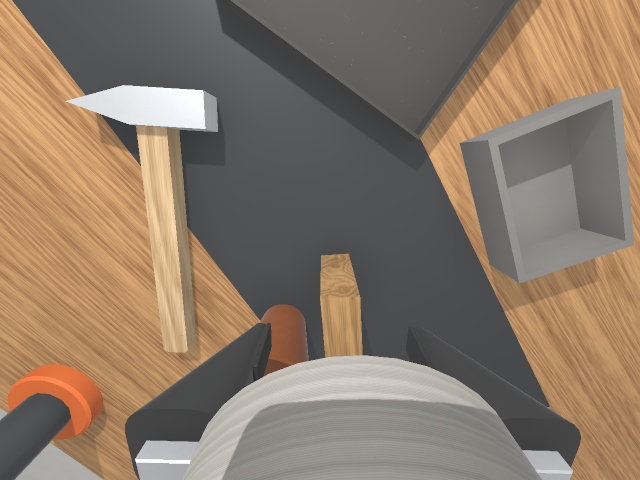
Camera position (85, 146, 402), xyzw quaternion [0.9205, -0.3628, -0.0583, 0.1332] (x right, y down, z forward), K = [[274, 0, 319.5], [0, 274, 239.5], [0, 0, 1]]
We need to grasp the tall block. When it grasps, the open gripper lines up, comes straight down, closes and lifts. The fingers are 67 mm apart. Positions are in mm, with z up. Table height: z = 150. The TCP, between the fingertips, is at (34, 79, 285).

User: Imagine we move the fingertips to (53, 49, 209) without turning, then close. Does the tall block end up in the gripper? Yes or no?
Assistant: No
